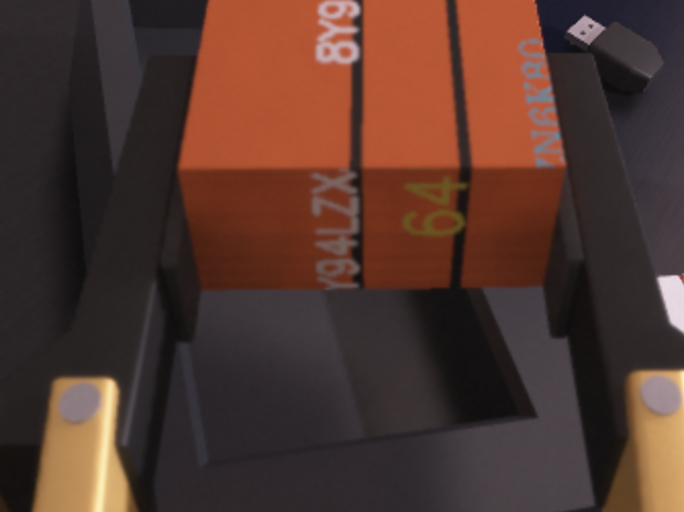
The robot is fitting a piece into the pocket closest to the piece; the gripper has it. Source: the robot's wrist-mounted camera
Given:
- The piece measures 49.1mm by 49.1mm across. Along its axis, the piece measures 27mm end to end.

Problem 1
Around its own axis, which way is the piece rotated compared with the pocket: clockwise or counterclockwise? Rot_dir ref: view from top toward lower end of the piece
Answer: clockwise

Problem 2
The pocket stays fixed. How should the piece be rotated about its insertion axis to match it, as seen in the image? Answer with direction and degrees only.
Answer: counterclockwise 16 degrees

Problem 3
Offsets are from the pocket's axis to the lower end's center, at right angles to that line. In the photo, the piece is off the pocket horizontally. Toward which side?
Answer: The left side

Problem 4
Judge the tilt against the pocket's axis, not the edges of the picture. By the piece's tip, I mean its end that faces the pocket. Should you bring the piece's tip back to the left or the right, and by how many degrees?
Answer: The left, 13°

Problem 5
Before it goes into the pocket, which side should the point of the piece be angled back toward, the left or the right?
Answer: It should be angled back toward the left.

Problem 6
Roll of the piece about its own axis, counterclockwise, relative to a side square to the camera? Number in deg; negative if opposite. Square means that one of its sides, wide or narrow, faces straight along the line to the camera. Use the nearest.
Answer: 0

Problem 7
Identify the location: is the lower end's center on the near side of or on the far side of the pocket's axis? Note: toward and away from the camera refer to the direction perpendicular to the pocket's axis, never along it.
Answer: far side

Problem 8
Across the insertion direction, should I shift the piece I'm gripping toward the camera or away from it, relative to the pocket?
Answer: I should shift it toward the camera.

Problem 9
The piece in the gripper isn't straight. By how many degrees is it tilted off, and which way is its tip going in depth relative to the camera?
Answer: 10°, tip away from the camera

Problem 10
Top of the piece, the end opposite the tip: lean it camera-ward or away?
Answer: Away

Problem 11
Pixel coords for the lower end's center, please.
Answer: (372, 156)

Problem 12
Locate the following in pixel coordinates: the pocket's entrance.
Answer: (334, 290)

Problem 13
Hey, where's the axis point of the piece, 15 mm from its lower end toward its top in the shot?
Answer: (372, 93)

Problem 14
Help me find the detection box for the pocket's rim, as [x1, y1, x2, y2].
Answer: [163, 174, 523, 453]

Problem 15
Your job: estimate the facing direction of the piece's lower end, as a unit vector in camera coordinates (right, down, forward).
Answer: [-0.02, 0.75, 0.66]

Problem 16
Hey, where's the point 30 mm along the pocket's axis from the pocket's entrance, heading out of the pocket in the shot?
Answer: (380, 171)

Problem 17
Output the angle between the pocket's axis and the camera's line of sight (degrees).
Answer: 41 deg

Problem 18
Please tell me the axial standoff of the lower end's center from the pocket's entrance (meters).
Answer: 0.0293 m

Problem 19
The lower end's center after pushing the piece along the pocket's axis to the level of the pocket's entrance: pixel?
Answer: (328, 273)

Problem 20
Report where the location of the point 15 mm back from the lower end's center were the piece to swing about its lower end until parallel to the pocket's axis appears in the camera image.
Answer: (398, 88)

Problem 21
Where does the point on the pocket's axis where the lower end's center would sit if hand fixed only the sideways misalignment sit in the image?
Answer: (379, 174)

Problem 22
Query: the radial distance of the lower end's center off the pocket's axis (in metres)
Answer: 0.0038 m
